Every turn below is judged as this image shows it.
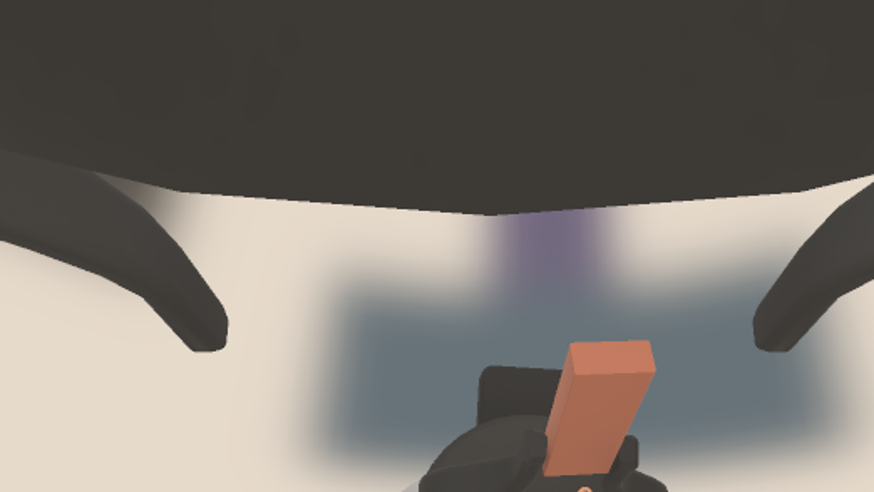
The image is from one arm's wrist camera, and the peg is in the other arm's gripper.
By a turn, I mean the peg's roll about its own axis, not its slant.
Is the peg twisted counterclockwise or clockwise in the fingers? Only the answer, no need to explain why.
Counterclockwise
